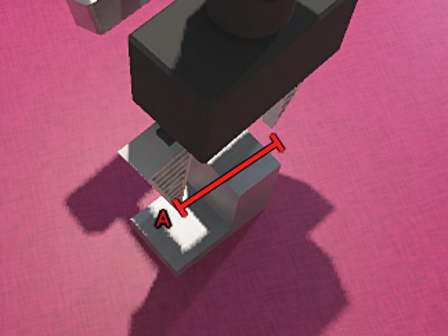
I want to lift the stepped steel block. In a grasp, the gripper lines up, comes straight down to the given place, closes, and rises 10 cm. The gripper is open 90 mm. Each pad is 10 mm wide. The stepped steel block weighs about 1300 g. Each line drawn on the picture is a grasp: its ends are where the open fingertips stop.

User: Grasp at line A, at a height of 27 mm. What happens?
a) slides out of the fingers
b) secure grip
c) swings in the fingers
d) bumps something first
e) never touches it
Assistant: b
